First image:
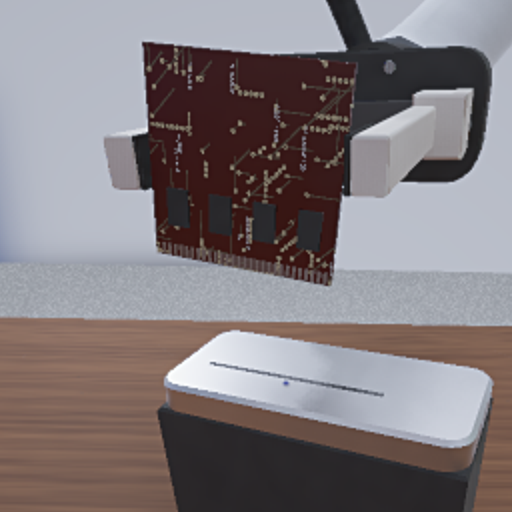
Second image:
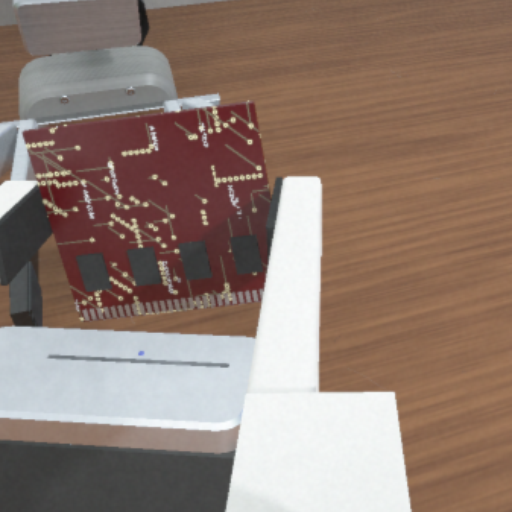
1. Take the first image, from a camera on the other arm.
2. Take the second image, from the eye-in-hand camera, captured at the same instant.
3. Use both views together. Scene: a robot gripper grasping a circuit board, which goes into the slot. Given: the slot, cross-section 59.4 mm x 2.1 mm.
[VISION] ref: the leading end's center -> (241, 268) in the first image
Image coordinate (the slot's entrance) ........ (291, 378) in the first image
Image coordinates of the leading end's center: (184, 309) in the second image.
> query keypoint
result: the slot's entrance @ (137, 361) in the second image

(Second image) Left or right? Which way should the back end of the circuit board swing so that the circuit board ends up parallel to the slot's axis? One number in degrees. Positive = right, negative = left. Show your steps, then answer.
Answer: Leading end at (184, 309)
50 mm back along its center line: (143, 141)
If it were straight, that would be at (166, 138)
The difference has a component of 23.1 px left
At about 4.07 px/mm, that's 23.1 / 4.07 = 5.7 mm
Its back end leans asin(5.7 / 50) = 7° that way, so its leading end points right
=> 7

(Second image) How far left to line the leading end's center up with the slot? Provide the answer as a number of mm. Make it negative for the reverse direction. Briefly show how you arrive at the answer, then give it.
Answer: Leading end at (184, 309), slot at (137, 361)
Gap along the axis ≈ 28.1 mm
Pushed straight in, it lands at (193, 391)
Its miss has a component of 52.0 px right
Scale that way ≈ 3.39 px/mm
Offset = 52.0 / 3.39 = 15.3 mm
=> 15.3

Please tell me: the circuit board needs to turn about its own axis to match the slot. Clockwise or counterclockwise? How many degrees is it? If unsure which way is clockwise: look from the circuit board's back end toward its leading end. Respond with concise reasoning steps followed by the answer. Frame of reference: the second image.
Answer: Across its leading end, its midline runs from (85, 320) to (285, 298)
Matched to the slot, that would run from (89, 315) to (284, 303)
So it's rolled about 6° counterclockwise
=> 6° clockwise

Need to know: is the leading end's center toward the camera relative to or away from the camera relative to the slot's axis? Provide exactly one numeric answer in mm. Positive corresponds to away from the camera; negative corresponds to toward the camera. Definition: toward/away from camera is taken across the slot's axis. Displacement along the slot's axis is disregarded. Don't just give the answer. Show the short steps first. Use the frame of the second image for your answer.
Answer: The second image: leading end at (184, 309), slot at (137, 361)
The first image: leading end at (241, 268), slot at (291, 378)
Let g be the gap along the axis, d the offset away from the second image's camera, and s the offset to the right in the second image
s ≈ 15.3 mm
In the second image it looks 11.3 mm out along the axis: 0.83 g + 0.56 d - 0.02 s = 11.3
In the first image it looks 35.1 mm out along the axis: 0.88 g - 0.48 d + 0.03 s = 35.1
Solving: g = 28.0 mm, d = -20.8 mm
=> -20.8
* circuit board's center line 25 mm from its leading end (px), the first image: (243, 183)
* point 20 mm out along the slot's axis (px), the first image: (288, 317)
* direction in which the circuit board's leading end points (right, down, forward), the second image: [0.13, 0.92, 0.37]
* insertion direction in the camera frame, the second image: [0.02, 0.93, 0.37]
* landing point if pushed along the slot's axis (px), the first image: (249, 349)
